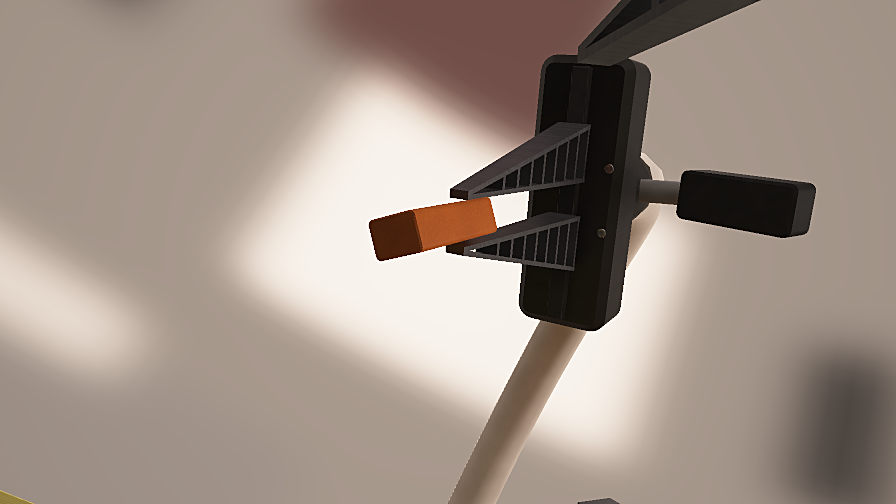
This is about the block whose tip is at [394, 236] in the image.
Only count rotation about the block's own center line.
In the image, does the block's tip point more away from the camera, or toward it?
Toward
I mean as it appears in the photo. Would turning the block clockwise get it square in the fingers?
Yes
